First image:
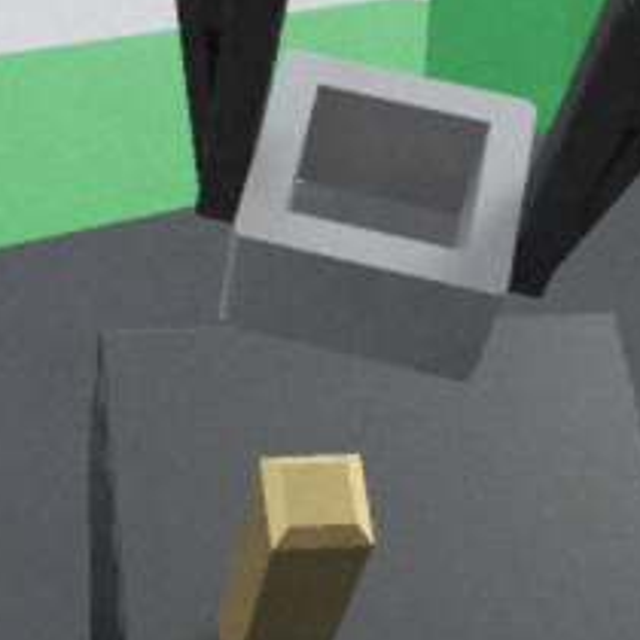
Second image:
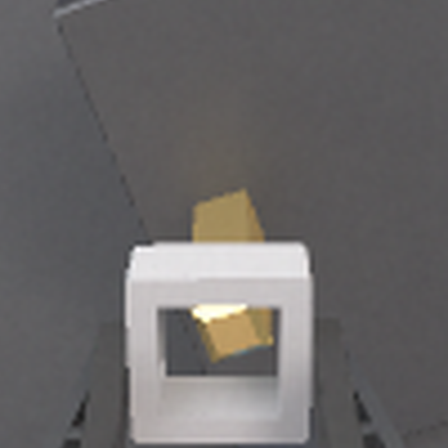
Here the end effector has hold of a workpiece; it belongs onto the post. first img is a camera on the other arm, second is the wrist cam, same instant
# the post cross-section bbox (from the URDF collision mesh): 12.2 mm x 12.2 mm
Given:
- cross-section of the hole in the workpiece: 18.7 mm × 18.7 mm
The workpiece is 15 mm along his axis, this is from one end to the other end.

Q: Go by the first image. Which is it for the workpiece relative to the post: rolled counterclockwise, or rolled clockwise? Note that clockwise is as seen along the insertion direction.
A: Clockwise
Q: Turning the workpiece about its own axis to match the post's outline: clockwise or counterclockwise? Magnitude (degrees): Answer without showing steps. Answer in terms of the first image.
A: 19 degrees counterclockwise
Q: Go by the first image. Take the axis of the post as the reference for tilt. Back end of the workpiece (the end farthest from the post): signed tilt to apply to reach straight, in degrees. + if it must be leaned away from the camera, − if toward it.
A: -5°
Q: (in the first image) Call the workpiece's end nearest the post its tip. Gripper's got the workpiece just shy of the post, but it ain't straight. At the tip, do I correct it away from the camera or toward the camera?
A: Away
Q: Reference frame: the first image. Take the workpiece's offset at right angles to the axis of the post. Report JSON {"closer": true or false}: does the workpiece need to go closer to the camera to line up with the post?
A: {"closer": true}
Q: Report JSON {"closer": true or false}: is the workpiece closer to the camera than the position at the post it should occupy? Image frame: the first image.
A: {"closer": false}
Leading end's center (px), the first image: [364, 258]
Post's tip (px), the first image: [318, 493]
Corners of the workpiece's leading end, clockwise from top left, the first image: [267, 142], [504, 196], [472, 385], [215, 325]
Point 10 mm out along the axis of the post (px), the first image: [332, 453]
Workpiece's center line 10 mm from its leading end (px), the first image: [381, 197]
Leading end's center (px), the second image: [220, 324]
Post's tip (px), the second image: [232, 332]
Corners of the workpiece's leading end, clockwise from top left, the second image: [132, 244], [307, 243], [304, 399], [139, 400]
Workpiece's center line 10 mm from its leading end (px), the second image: [220, 350]
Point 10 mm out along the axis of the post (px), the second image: [232, 359]
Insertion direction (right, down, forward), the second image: [0.00, -0.44, 0.90]
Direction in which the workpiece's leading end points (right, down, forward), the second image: [0.01, -0.36, 0.93]
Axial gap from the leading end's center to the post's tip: 25.8 mm
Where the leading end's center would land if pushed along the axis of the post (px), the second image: [220, 255]
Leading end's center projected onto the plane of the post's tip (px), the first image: [328, 378]
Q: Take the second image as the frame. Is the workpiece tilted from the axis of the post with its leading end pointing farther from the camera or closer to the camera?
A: Farther
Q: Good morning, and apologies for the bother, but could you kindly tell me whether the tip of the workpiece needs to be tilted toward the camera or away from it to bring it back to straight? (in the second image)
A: Toward
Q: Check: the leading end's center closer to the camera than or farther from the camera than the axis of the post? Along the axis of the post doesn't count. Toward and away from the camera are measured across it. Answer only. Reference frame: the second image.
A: Closer
